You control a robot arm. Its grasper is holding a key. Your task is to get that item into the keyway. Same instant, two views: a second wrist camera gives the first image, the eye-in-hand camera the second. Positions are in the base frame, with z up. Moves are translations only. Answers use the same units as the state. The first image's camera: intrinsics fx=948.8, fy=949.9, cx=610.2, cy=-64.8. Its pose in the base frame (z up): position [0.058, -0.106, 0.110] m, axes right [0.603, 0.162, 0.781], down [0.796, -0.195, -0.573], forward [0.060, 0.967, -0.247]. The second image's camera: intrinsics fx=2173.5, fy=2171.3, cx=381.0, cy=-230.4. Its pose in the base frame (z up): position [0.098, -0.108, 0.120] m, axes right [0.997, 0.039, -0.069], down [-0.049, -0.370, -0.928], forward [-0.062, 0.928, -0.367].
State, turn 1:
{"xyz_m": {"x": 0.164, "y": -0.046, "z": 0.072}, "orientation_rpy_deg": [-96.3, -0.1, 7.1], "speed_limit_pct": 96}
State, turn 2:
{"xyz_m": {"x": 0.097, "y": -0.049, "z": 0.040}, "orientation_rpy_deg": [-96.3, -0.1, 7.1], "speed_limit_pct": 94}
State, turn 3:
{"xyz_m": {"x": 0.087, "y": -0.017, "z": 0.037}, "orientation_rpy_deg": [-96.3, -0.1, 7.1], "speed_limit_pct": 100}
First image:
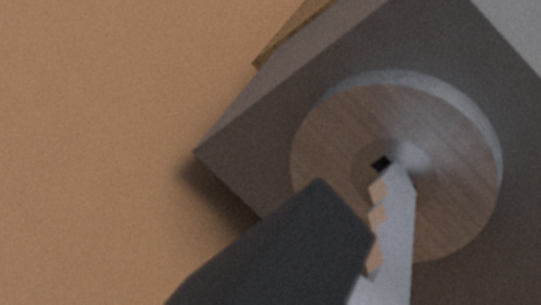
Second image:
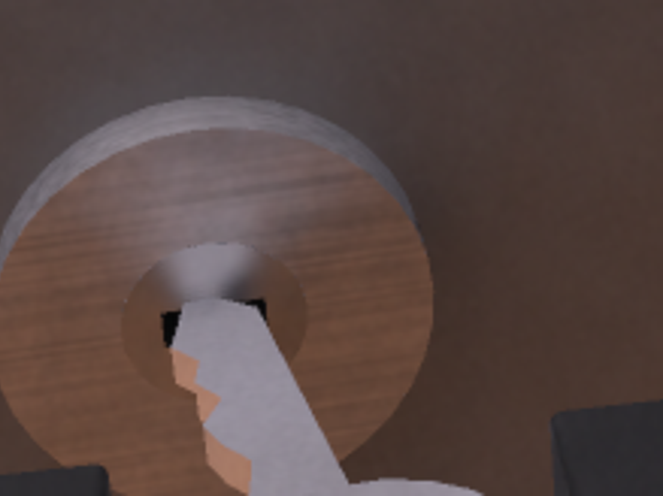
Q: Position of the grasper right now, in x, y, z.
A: {"x": 0.087, "y": -0.017, "z": 0.037}

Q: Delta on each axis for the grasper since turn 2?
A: {"x": -0.010, "y": 0.032, "z": -0.003}

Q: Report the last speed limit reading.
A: 100%

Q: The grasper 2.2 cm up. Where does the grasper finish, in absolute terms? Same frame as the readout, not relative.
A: {"x": 0.087, "y": -0.017, "z": 0.059}

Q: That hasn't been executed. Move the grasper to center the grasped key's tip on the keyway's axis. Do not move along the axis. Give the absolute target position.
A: {"x": 0.088, "y": -0.017, "z": 0.036}
